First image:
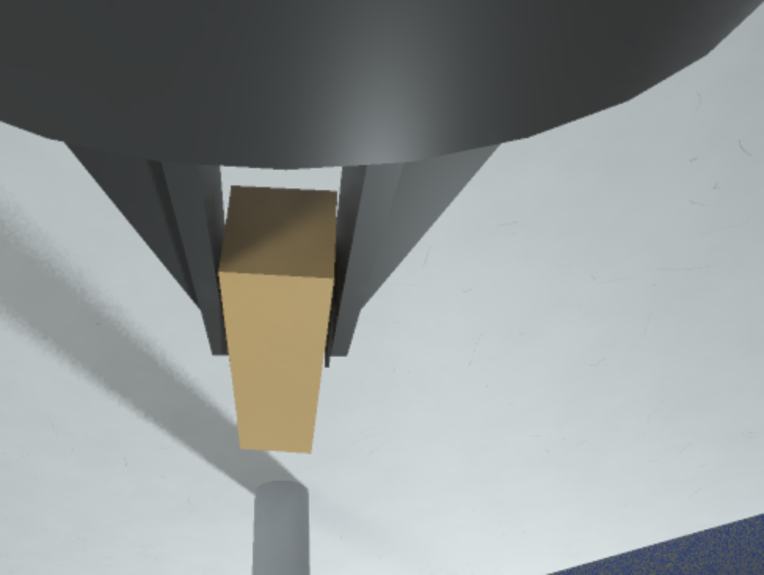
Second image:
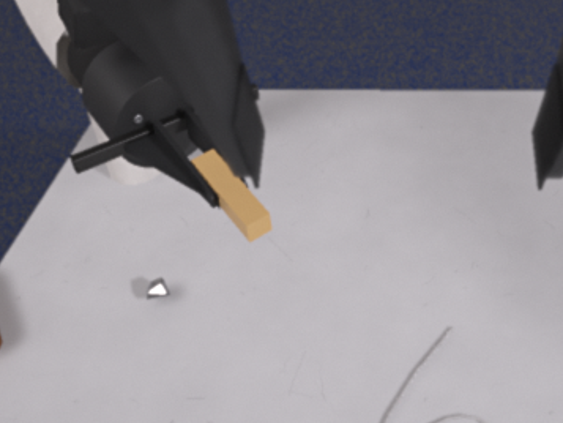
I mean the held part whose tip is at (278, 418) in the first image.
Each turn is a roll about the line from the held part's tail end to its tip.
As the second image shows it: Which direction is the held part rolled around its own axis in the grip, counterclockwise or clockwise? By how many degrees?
Counterclockwise, 4°
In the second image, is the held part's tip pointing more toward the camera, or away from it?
Toward
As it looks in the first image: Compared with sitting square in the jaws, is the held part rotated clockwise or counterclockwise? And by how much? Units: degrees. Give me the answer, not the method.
Clockwise, 4°
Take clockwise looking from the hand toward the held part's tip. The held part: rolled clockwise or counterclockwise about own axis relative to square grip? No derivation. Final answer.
Clockwise
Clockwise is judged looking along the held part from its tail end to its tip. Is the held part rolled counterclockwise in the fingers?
No
